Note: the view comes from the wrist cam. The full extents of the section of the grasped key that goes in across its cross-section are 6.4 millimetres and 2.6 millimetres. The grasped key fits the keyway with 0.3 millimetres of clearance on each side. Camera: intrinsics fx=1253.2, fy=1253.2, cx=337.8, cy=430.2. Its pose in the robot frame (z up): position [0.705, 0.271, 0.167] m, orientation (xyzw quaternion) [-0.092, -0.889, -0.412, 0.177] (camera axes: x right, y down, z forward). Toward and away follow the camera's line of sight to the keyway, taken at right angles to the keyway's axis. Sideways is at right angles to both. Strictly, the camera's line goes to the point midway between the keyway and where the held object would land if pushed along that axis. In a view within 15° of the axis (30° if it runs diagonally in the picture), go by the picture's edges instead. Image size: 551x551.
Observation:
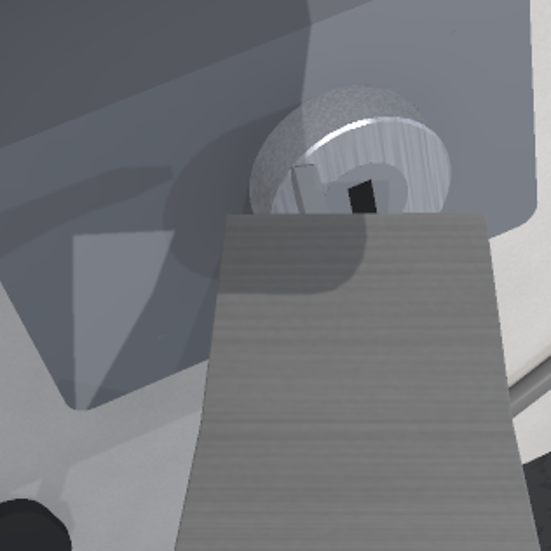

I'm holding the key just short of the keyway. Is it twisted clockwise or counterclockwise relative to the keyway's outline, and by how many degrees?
Clockwise, 9.1 degrees.
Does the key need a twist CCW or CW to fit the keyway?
It needs a 9.1° twist CCW.
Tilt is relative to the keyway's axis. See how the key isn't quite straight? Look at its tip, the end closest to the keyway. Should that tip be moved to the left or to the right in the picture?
Left
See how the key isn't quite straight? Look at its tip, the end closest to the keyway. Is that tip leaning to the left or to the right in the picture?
Right
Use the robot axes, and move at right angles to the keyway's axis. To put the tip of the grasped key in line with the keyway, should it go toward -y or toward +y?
+y
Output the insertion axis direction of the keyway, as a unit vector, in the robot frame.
[0.00, 0.00, -1.00]
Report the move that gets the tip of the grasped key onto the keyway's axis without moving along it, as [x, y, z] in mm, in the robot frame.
[-8.5, 8.8, 0.0]
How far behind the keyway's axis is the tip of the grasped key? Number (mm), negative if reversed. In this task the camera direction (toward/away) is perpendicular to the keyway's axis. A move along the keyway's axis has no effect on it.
-11.5
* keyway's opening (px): (363, 204)
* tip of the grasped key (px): (301, 171)
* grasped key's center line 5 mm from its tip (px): (308, 199)
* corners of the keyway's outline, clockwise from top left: (347, 188), (371, 178), (378, 220), (355, 229)
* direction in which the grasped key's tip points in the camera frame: [-0.18, -0.76, 0.62]
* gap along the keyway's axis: 1.3 mm
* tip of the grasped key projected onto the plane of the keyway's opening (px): (297, 165)
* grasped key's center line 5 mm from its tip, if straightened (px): (317, 196)
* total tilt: 12.6 deg
